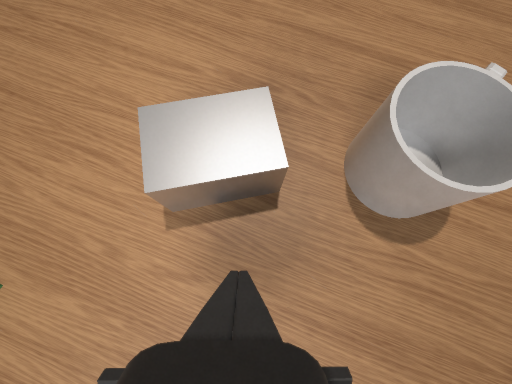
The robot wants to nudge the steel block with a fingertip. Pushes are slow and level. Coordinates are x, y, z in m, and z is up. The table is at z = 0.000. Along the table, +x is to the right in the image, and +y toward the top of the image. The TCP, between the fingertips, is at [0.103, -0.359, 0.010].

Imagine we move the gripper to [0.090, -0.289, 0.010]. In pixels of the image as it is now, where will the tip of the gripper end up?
[224, 183]

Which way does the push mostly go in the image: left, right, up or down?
up

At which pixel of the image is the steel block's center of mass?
[216, 154]

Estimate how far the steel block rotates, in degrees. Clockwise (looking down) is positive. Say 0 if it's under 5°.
0

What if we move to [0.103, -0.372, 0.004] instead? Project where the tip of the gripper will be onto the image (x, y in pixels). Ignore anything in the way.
[239, 293]

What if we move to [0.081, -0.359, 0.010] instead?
[208, 275]

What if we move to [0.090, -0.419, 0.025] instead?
[215, 381]
